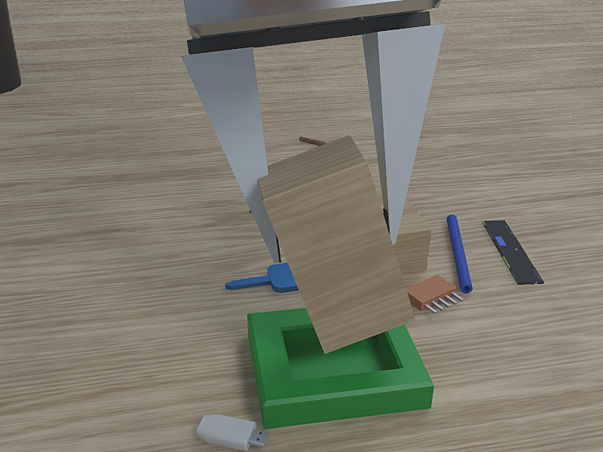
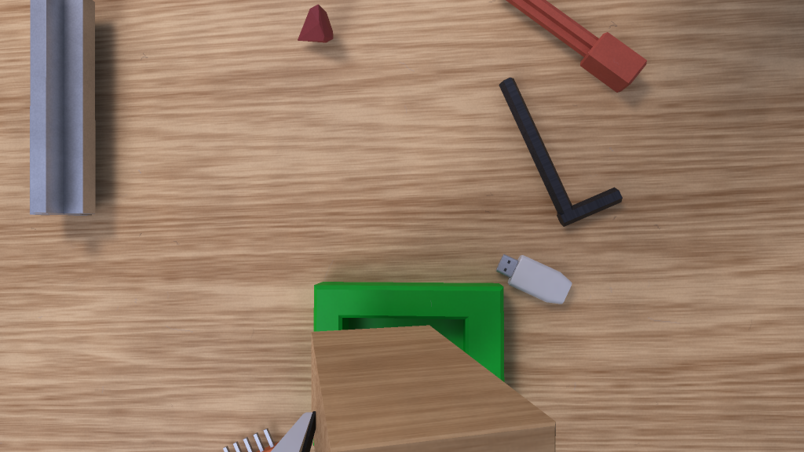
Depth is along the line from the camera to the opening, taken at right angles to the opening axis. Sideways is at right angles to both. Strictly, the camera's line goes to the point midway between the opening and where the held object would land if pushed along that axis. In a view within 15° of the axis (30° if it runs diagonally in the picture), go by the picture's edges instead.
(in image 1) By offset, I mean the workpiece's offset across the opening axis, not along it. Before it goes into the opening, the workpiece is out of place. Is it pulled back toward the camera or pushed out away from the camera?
Pulled back

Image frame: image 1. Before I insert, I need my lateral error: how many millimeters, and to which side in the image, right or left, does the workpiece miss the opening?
10 mm, right

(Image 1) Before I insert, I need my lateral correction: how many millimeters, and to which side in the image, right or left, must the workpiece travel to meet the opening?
10 mm, left

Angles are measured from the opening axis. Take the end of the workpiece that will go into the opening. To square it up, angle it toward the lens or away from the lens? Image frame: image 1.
Toward the lens

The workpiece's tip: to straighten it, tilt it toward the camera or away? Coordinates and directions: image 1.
Toward, by 3°.

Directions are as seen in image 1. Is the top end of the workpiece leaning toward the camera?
Yes

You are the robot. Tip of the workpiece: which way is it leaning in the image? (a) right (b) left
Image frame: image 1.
a

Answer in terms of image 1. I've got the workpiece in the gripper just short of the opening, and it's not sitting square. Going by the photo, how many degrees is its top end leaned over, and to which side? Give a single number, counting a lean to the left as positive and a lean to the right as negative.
18°

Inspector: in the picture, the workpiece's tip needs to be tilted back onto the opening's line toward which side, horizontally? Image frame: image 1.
Left
